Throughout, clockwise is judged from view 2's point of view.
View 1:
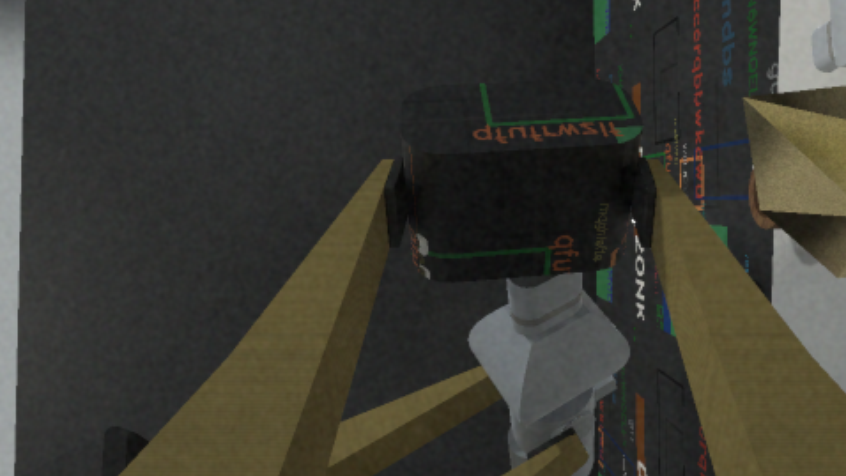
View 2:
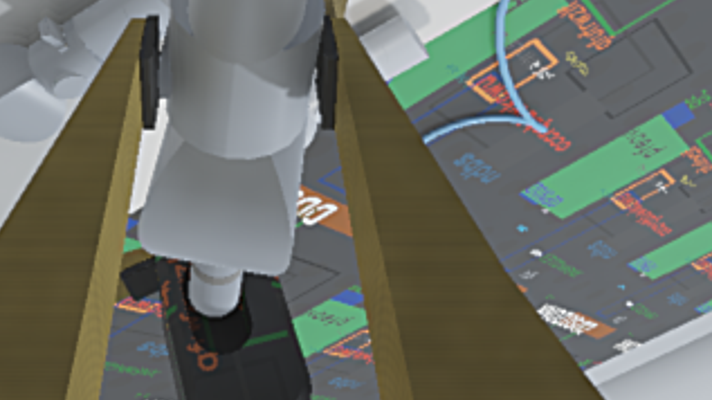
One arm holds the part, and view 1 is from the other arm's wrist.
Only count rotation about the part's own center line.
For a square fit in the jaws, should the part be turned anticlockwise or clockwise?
Anticlockwise
